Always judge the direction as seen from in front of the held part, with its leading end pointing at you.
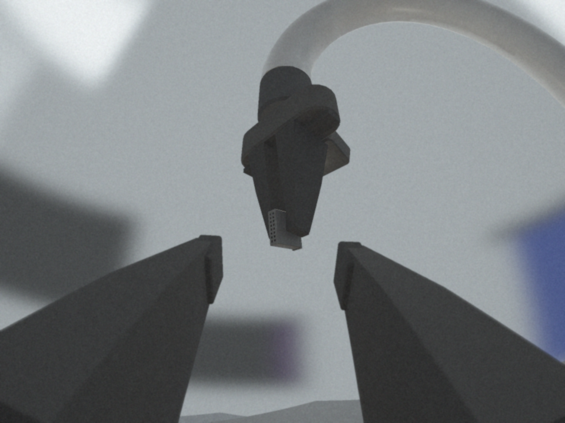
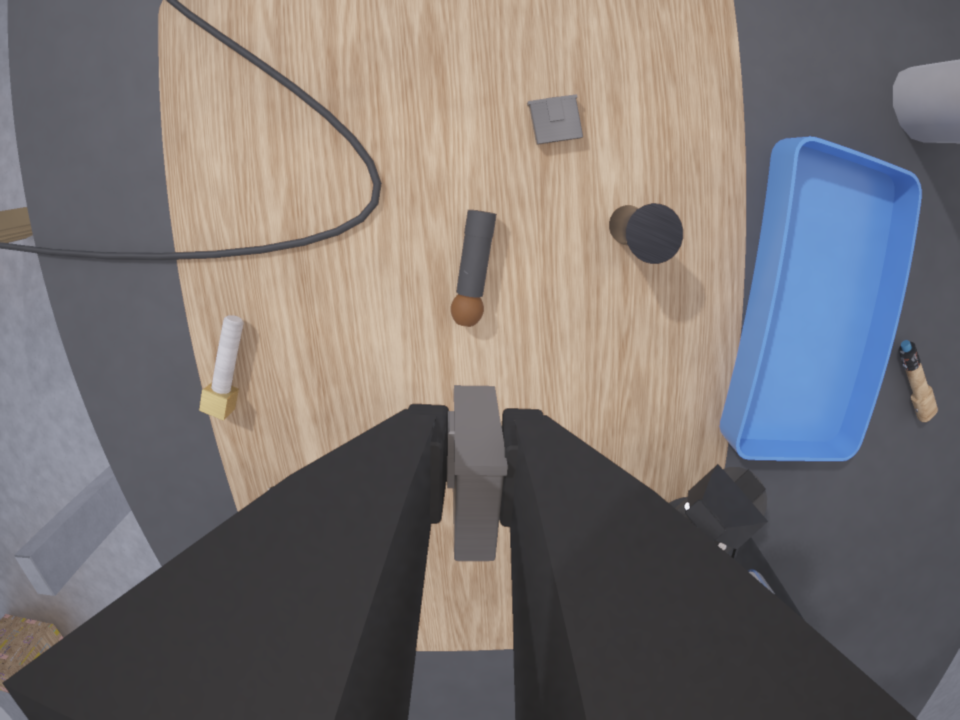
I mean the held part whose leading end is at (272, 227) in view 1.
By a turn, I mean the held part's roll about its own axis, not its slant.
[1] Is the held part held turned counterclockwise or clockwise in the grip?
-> Clockwise
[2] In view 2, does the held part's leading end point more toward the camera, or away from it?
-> Away
